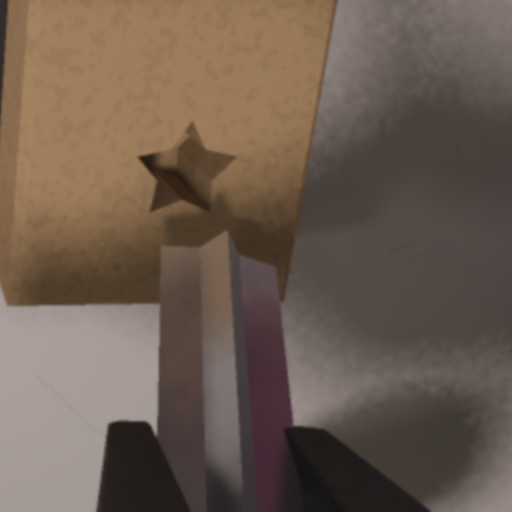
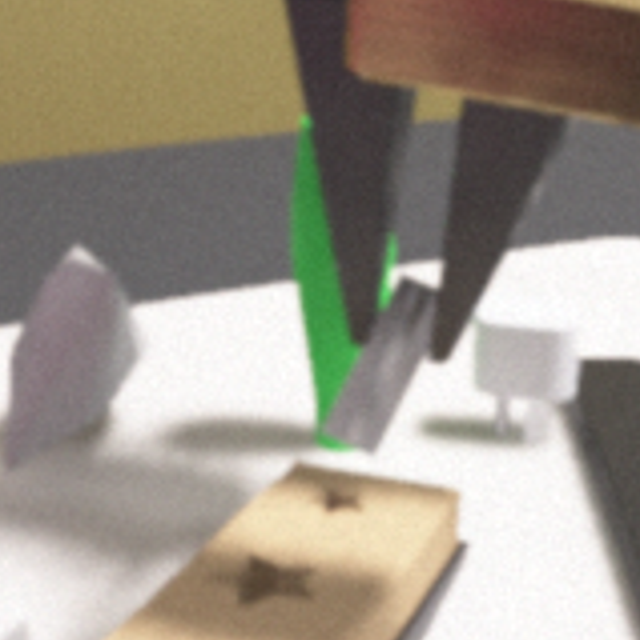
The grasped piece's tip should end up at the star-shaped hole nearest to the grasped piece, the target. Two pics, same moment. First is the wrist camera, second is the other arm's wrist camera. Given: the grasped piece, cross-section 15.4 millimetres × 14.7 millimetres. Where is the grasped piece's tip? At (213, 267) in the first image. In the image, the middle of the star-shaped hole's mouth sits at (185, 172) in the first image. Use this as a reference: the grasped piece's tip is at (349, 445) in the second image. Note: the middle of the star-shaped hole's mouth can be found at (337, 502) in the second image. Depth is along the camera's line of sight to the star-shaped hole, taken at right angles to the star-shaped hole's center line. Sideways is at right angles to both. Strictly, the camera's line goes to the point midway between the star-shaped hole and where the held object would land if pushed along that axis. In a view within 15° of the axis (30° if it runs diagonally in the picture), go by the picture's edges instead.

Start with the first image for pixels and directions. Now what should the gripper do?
Swing the grasped piece's tail end 29° right and 4° closer to the camera, pivoting on its tip. Shift the grasped piece 6 mm right and 7 mm closer to the camera. Then push it straight in.
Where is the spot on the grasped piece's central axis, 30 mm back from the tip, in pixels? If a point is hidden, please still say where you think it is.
(221, 475)
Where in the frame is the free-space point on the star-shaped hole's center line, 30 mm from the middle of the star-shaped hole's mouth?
(288, 273)
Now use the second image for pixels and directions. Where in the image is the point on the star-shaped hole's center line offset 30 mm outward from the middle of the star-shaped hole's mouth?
(341, 386)
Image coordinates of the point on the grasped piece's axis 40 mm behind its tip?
(422, 301)
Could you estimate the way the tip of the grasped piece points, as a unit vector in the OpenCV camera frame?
[-0.45, 0.89, 0.05]
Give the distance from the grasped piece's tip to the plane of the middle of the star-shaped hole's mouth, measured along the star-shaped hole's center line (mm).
11 mm
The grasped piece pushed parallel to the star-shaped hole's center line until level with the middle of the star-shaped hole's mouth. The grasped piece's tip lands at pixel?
(347, 488)
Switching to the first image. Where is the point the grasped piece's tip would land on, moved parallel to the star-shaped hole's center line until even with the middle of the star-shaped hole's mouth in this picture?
(182, 230)
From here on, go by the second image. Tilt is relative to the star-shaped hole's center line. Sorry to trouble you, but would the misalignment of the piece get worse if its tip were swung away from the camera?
No
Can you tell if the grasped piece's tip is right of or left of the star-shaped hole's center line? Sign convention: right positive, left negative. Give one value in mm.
2
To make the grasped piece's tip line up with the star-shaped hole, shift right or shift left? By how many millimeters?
left, 2 mm
